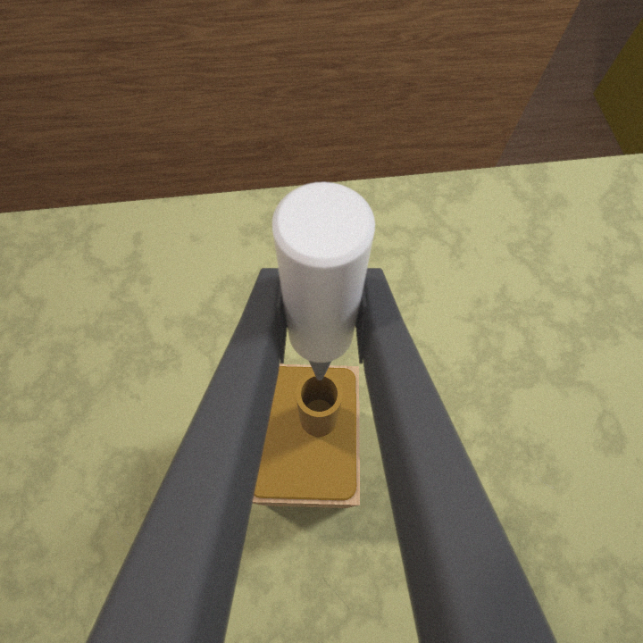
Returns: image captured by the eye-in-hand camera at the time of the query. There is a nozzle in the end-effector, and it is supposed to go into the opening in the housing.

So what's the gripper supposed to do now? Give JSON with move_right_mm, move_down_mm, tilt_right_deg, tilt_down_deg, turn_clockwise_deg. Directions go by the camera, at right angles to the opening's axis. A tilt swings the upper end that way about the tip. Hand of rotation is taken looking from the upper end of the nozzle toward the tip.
{"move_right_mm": 0.0, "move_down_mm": -0.3, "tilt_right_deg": 0, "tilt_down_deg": 0, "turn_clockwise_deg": 0}
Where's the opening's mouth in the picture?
[319, 393]
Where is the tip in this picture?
[319, 377]
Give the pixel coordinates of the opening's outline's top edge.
[319, 375]
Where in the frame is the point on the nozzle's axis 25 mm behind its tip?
[320, 352]
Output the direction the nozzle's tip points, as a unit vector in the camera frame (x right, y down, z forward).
[-0.01, 0.40, 0.92]
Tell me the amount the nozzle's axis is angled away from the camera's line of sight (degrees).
17
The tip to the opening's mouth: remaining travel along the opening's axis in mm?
Hard to tell from nearly end-on: probably 16 to 35 mm. A side view would settle it.
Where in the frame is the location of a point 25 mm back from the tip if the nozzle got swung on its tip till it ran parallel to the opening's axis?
[320, 352]
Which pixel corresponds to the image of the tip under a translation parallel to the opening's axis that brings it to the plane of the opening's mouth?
[319, 394]
